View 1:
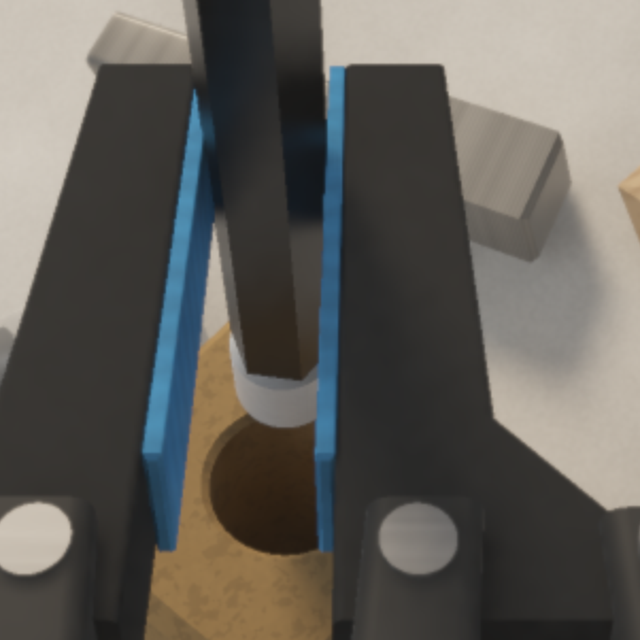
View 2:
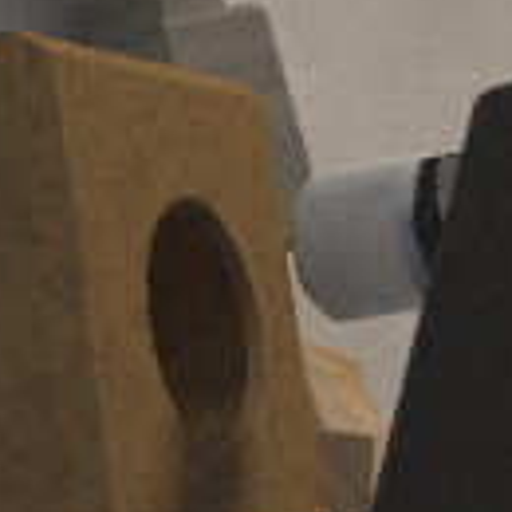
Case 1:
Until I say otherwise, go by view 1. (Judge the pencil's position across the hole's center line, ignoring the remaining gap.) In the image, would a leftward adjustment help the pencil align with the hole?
Yes

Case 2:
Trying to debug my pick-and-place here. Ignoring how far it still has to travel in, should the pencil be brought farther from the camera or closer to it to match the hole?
Closer

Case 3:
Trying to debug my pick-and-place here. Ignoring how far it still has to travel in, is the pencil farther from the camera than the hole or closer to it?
Farther

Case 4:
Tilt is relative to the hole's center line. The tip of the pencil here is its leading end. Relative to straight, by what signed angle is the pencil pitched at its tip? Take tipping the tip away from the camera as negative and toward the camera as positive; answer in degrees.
-6°

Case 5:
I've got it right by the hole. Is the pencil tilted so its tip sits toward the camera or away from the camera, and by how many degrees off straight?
Tip away from the camera, 6°

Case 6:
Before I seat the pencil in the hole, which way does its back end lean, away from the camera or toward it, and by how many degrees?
Toward the camera, by 6 degrees.
